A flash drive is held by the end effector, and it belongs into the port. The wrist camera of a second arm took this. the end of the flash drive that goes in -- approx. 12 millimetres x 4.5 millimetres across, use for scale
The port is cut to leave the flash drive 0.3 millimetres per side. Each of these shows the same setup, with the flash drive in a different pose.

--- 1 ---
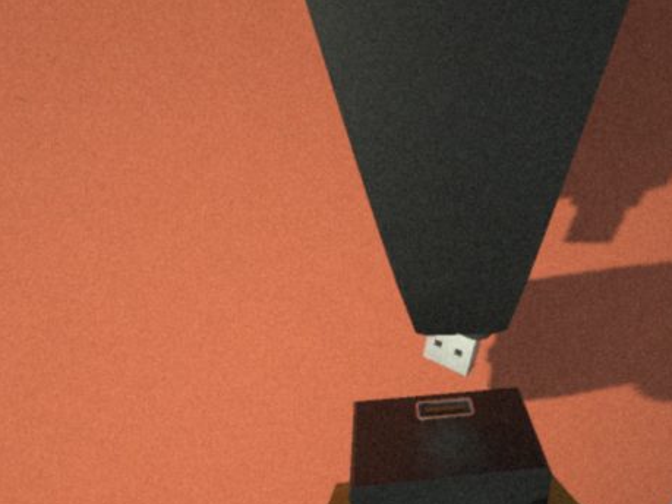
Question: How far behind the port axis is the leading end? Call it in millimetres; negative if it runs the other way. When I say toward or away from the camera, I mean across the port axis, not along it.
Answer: 5.0

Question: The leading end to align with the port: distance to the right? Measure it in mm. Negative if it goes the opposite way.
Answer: -1.0

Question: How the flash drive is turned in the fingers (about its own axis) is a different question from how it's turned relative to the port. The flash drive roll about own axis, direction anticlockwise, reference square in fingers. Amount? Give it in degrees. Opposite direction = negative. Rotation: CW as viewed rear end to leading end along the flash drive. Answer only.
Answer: -30

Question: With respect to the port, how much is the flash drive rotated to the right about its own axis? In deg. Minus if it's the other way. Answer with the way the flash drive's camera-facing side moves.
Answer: -34

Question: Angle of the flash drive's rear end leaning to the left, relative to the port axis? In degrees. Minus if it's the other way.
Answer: -11

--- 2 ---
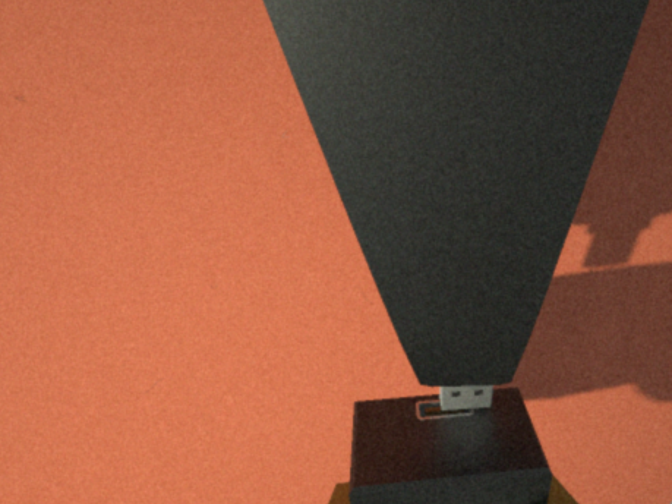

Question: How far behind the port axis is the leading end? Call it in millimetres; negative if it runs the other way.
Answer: 0.9

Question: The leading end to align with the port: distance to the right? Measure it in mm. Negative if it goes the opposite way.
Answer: -5.0

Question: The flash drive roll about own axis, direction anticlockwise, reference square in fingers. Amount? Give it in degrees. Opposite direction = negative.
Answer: 6

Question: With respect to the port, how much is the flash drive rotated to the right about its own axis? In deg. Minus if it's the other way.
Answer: -2

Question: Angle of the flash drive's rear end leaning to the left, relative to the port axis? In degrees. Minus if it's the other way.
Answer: -1

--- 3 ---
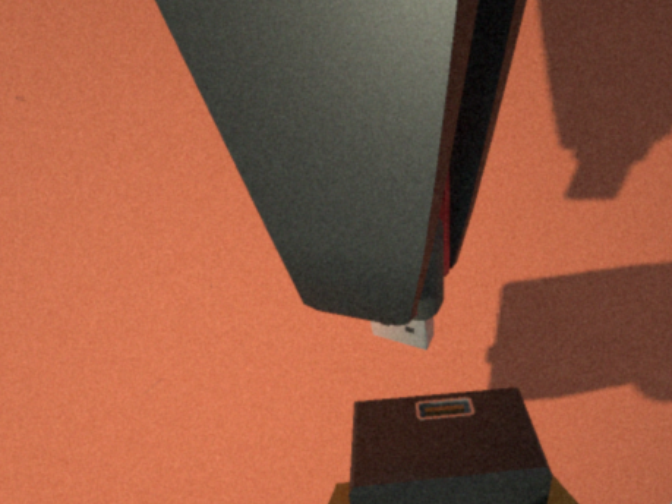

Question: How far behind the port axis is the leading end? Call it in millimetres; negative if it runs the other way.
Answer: -5.0

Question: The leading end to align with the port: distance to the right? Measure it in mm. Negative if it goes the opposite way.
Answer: 8.5

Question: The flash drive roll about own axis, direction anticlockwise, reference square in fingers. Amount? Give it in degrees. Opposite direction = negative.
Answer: 1

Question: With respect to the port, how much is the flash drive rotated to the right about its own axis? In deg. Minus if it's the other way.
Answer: -27

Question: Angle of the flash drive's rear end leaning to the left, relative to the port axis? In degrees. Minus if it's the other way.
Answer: 1

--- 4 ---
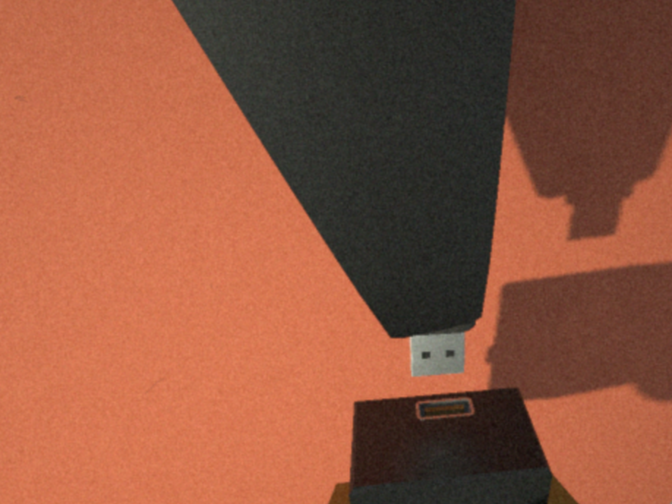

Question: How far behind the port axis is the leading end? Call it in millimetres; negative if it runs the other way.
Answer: -0.2

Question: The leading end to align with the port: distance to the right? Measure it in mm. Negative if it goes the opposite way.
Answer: 1.6

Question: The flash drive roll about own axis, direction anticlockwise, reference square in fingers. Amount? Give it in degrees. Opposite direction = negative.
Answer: 0

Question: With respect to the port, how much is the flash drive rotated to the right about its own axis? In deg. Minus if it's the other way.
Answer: 0

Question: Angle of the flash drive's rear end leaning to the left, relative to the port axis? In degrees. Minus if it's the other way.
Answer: 0

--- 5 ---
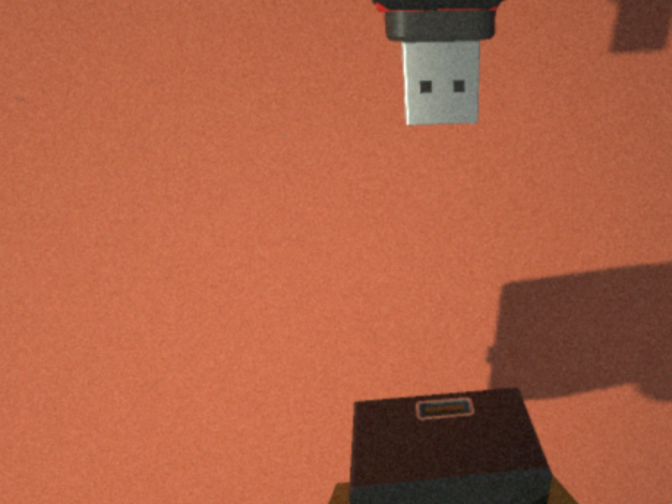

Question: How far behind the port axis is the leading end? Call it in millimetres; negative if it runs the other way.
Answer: 0.0

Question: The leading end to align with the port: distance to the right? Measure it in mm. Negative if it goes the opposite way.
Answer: 0.0

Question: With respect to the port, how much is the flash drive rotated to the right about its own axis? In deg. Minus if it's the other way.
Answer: 0

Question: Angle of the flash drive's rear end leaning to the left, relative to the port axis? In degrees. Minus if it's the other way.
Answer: 0

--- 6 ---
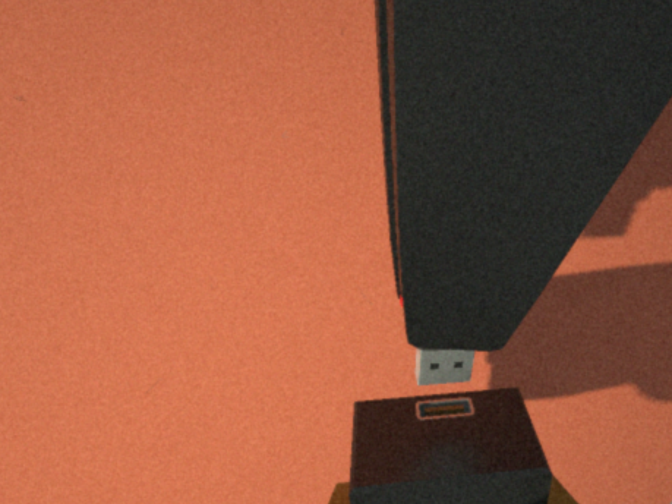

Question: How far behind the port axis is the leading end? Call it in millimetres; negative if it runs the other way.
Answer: -2.7

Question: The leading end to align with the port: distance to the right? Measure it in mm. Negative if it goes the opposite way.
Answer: 0.4

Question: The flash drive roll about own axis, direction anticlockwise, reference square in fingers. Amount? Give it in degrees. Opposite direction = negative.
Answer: 0

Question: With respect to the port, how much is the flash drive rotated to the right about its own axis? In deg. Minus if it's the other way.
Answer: 4

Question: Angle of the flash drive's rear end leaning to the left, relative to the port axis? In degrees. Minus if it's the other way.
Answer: -5

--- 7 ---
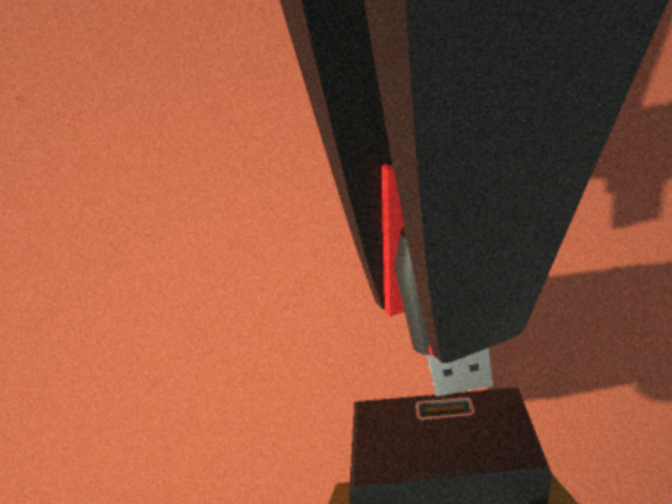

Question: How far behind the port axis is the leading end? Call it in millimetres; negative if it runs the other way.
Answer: -9.5

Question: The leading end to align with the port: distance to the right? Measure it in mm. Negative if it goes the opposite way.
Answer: -4.2

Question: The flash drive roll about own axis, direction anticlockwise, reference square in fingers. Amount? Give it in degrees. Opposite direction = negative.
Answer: -29

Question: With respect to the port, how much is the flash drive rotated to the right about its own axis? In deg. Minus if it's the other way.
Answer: -2

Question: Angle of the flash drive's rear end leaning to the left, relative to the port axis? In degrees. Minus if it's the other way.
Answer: 8

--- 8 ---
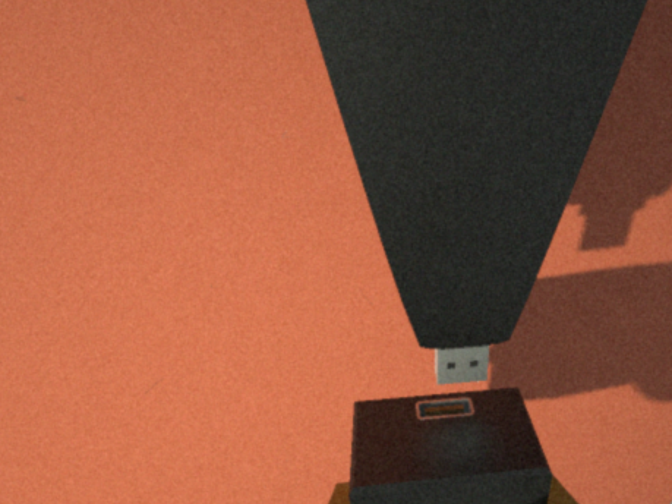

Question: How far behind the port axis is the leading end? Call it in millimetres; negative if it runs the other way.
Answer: 2.5

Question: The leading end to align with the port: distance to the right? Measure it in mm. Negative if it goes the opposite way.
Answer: -3.9

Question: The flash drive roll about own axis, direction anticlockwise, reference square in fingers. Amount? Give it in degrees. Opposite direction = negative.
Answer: 0

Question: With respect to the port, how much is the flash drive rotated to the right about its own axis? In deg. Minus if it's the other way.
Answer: 0

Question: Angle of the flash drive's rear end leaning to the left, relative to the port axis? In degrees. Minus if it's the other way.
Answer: 0
